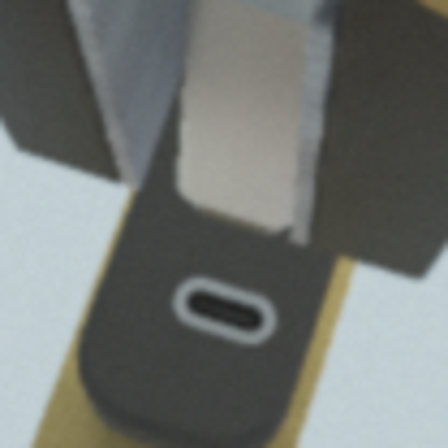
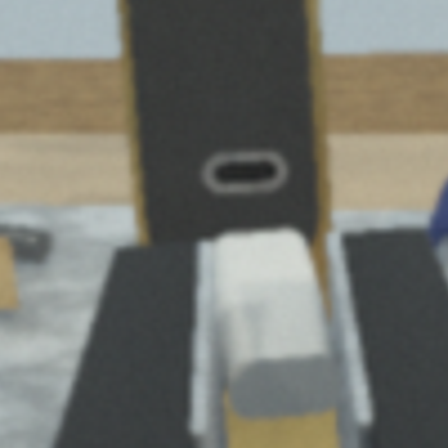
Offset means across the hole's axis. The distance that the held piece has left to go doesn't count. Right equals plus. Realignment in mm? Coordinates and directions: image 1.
-1 mm

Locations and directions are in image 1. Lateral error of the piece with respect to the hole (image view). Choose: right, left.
Right

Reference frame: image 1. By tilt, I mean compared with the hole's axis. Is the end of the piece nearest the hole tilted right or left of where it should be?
left

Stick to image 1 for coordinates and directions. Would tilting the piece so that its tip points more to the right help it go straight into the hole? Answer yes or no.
yes

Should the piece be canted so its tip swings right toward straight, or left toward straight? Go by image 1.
Right
